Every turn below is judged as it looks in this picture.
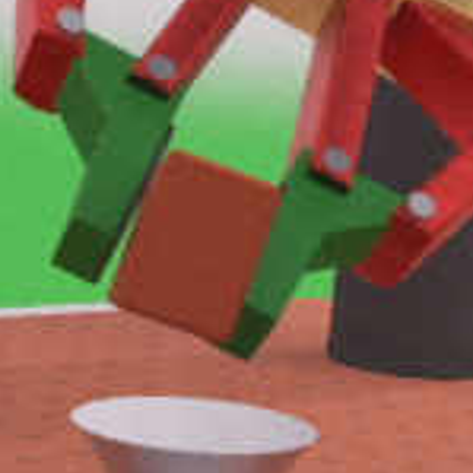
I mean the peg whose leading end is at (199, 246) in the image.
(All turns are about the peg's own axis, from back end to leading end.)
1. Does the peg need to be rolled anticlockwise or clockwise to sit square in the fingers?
clockwise
